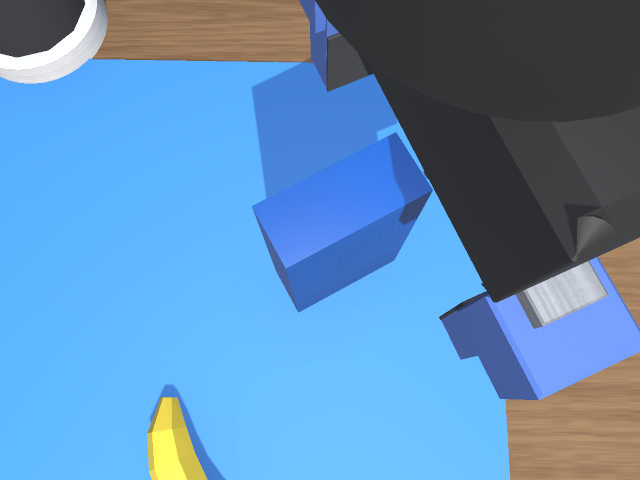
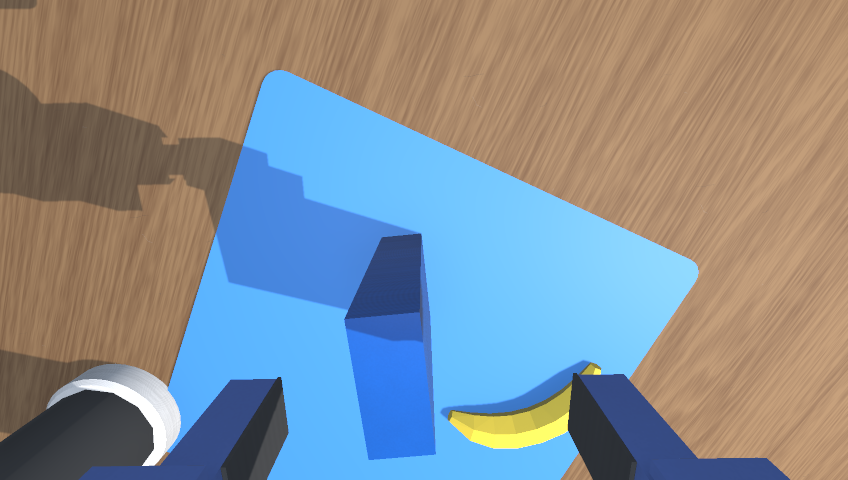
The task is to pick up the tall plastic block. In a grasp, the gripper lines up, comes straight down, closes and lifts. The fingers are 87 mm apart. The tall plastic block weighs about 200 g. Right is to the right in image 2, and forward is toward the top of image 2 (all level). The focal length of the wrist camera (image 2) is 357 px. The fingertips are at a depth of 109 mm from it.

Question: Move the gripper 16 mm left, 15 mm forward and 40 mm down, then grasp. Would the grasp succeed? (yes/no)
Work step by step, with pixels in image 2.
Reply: Open fingertips: [278, 304] and [493, 301]
Their height above the table: 110 mm
Way in: clear.
The fingers overlap it by 13 mm from their tips.
Width at the pads: 28 mm
Once gripped, the pads press on it head-on.
Weight: about 200 g
Center of mass: [401, 317], 29 mm horizontally from the middle of where it's gripped
The pads can hold that.
Answer: yes

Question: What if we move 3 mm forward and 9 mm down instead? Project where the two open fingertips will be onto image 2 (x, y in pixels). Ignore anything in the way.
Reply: [294, 378] and [559, 374]

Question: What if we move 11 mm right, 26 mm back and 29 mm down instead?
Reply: [345, 408] and [560, 405]

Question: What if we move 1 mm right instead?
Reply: [289, 405] and [573, 401]

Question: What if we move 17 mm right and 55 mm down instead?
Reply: [367, 320] and [559, 318]

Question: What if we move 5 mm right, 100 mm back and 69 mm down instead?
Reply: [358, 470] and [512, 468]

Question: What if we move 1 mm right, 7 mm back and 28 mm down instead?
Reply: [316, 369] and [541, 365]

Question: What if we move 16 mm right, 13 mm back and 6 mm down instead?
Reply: [344, 425] and [606, 421]
